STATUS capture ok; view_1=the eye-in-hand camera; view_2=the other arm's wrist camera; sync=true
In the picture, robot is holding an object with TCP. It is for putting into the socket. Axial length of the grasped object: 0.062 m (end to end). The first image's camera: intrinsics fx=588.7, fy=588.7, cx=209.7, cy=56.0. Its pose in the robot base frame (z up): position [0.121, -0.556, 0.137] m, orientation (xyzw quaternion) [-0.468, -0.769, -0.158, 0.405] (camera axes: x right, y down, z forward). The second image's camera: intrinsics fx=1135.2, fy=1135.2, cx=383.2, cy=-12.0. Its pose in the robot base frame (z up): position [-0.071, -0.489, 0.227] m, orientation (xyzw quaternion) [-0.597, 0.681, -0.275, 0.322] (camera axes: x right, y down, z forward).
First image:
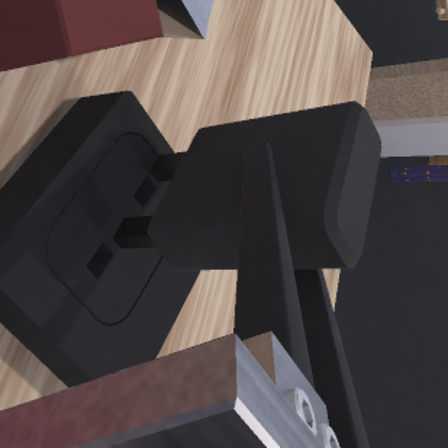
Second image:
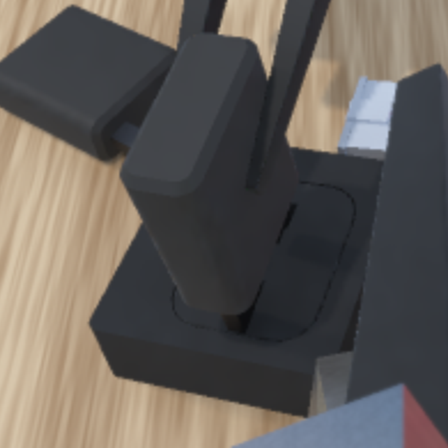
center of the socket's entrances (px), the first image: (123, 224)
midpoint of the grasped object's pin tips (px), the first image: (140, 199)
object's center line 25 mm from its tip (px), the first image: (217, 191)
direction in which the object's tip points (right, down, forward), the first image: [-0.81, 0.21, 0.55]
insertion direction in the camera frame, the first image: [-0.77, 0.14, 0.62]
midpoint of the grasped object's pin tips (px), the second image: (259, 274)
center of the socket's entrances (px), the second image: (266, 252)
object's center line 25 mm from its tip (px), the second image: (234, 213)
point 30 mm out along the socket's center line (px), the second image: (241, 165)
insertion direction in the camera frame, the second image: [0.11, 0.76, 0.64]
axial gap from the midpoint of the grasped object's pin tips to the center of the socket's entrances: 2 mm
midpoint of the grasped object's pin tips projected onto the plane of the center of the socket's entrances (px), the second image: (260, 279)
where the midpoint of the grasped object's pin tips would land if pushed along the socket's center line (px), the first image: (135, 199)
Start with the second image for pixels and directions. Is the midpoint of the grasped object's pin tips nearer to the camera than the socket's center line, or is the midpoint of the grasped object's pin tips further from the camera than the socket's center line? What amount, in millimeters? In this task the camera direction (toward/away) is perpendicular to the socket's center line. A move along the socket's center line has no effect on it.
7 mm nearer
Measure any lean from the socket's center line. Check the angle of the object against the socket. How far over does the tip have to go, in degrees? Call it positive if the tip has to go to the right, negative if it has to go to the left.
-3°
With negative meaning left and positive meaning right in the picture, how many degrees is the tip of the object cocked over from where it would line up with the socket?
3°
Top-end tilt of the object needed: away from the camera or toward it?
The top end needs tilting 5° away from the camera.
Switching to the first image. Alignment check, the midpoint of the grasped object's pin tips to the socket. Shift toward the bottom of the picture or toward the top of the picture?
down
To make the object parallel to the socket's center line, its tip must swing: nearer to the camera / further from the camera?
further
